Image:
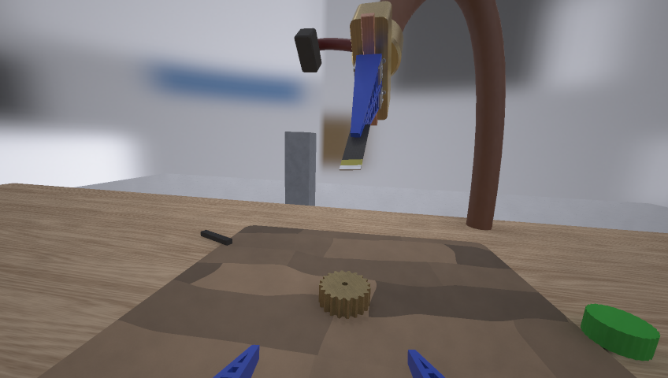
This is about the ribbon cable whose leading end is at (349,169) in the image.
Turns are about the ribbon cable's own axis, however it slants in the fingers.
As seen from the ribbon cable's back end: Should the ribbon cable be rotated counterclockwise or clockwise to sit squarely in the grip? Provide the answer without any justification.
Counterclockwise

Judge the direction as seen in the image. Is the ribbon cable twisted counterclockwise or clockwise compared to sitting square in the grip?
Counterclockwise

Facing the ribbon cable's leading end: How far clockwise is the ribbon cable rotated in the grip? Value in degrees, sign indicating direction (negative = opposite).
-7
